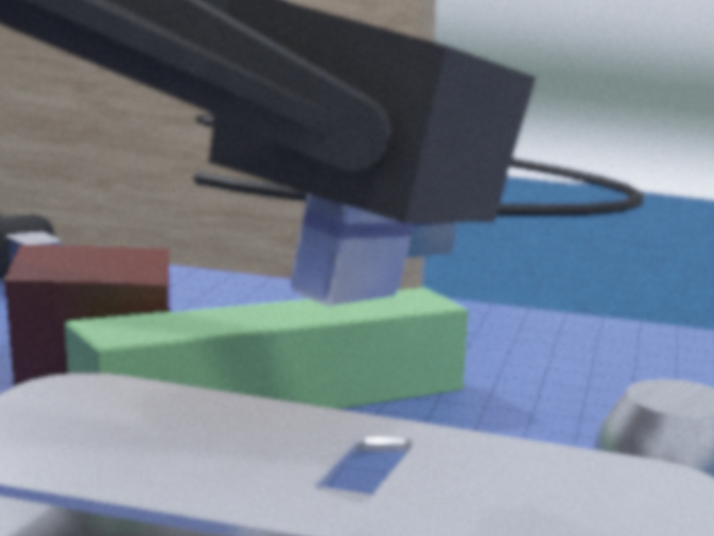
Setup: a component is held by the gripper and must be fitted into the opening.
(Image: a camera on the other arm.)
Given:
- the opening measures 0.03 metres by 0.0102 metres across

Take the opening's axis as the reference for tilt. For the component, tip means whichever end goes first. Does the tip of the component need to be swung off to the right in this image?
Yes.
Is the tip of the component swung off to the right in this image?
No.
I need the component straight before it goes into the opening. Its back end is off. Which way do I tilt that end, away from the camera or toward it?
Toward the camera.
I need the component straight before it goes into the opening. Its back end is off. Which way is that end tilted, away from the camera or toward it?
Away from the camera.
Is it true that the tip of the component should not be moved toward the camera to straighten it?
Yes
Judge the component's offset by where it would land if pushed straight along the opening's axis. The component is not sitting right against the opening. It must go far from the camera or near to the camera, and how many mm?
Near to the camera, by 7.2 mm.
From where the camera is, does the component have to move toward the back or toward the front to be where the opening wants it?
front
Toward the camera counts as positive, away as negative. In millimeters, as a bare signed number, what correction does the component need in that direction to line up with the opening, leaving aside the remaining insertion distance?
7.2
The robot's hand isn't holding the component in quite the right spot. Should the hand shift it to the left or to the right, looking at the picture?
It should shift it to the right.
